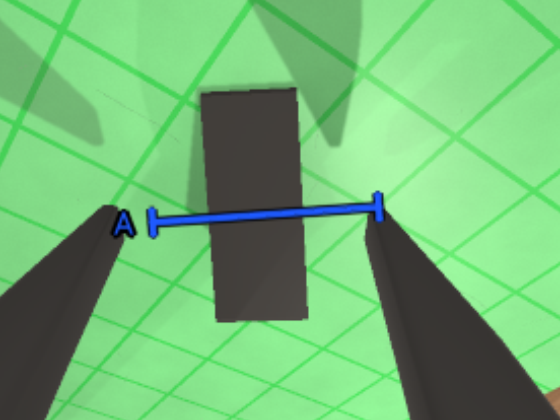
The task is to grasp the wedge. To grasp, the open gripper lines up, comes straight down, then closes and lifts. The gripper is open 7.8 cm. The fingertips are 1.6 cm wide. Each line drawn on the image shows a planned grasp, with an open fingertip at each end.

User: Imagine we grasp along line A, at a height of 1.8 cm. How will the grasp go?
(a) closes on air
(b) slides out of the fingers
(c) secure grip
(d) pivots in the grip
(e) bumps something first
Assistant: c
